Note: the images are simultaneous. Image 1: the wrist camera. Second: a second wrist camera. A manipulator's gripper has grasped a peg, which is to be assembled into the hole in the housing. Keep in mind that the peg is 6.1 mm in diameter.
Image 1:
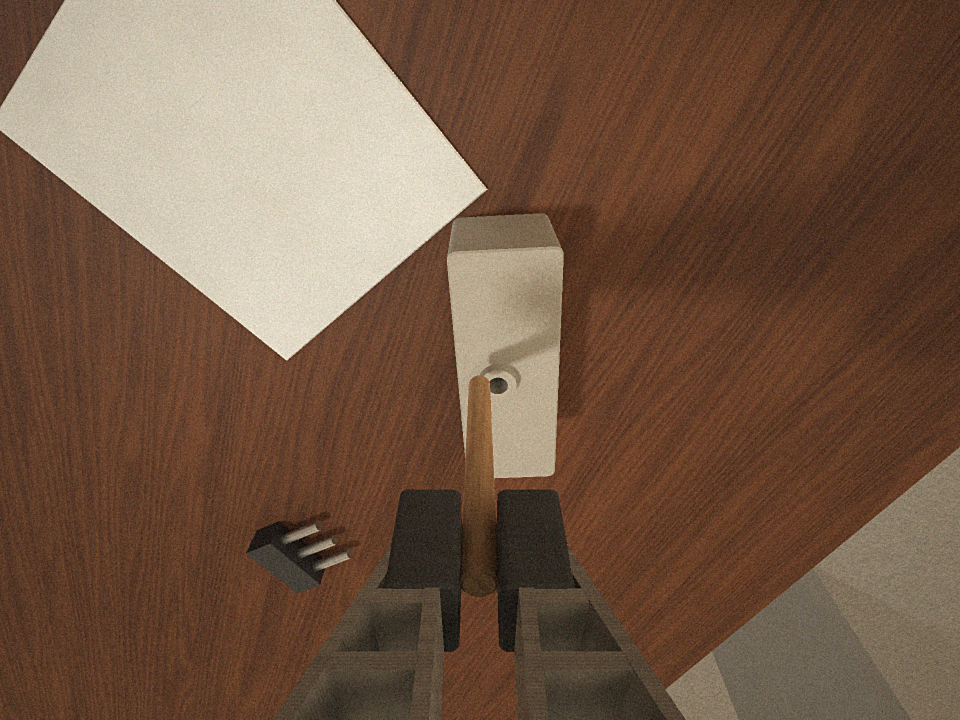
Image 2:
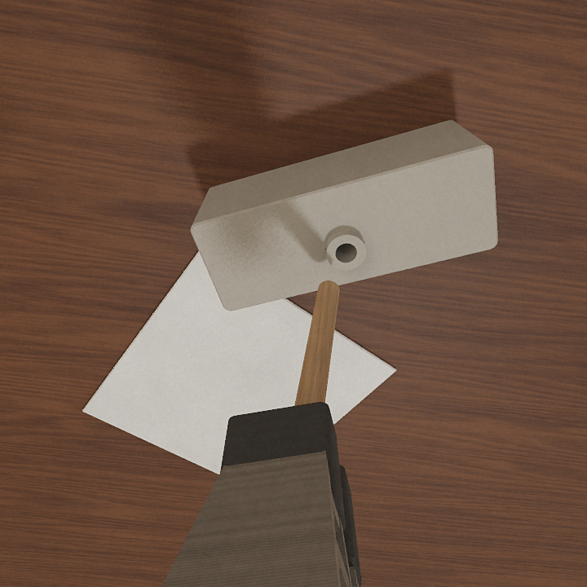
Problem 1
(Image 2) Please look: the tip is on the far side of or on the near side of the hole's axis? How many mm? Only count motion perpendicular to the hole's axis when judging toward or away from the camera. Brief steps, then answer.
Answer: Image 2: tip at (328, 288), hole at (346, 253)
Image 1: tip at (479, 384), hole at (497, 386)
Let g be the gap along the axis, d the offset away from image 2's camera, and s the offset to the right in image 2
s ≈ -6.5 mm
In image 2 it looks 8.7 mm out along the axis: 0.46 g + 0.89 d + 0.05 s = 8.7
In image 1 it looks -0.8 mm out along the axis: 0.59 g - 0.08 d + 0.81 s = -0.8
Solving: g = 8.4 mm, d = 5.8 mm
=> 5.8 mm to the far side

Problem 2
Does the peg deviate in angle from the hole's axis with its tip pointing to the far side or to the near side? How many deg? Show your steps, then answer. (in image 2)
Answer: Tip at (328, 288)
30 mm back along its center line: (317, 359)
If it were straight, that would be at (337, 356)
The difference has a component of 0.5 px to the far side
At about 3.39 px/mm, that's 0.5 / 3.39 = 0.1 mm
Its back end leans asin(0.1 / 30) = 0° that way
=> 0°

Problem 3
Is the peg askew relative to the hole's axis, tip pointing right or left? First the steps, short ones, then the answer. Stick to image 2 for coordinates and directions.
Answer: Tip at (328, 288)
30 mm back along its center line: (317, 359)
If it were straight, that would be at (337, 356)
The difference has a component of 20.3 px left
At about 4.36 px/mm, that's 20.3 / 4.36 = 4.7 mm
Its back end leans asin(4.7 / 30) = 9° that way, so its tip points right
=> Right
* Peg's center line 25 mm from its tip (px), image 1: (479, 431)
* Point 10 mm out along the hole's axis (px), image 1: (498, 406)
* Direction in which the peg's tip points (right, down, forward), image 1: [0.00, -0.39, 0.92]
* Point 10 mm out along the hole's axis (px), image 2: (349, 269)
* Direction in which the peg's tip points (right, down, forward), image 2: [0.15, -0.55, 0.82]
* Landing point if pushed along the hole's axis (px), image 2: (327, 274)
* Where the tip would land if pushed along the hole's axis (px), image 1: (479, 367)

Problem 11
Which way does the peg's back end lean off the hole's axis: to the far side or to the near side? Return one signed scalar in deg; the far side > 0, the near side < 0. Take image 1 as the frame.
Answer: -9
